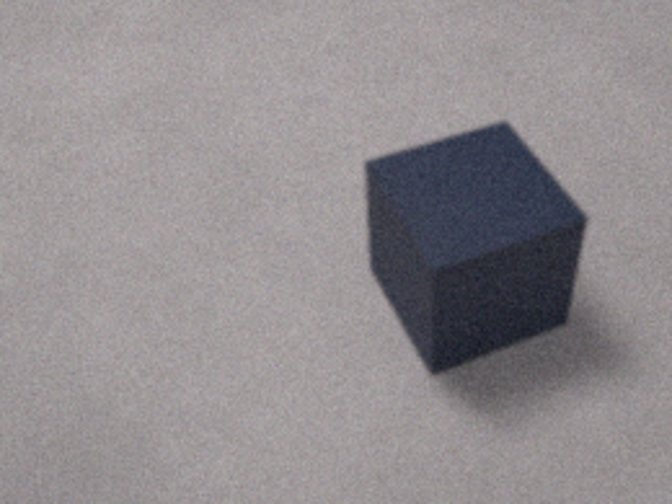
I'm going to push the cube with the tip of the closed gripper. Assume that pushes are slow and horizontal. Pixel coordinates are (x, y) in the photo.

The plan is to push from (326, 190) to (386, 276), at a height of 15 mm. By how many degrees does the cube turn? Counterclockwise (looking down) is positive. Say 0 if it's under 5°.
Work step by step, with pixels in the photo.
In the photo, it goes mostly down.
The center of mass is at (469, 245). Projected to the push's height, it's at (467, 273).
The push's line passes left of the center of mass.
Pushing down, left of the center of mass, turns it counterclockwise.
Answer: 31
